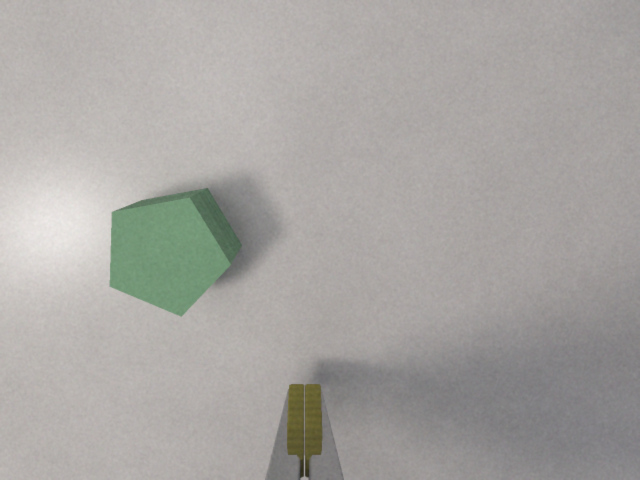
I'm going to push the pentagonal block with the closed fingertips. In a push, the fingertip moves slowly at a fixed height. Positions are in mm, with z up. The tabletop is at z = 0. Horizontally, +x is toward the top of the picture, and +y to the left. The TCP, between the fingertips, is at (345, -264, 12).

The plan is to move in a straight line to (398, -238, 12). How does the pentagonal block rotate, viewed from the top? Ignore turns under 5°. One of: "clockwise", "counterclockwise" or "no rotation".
counterclockwise
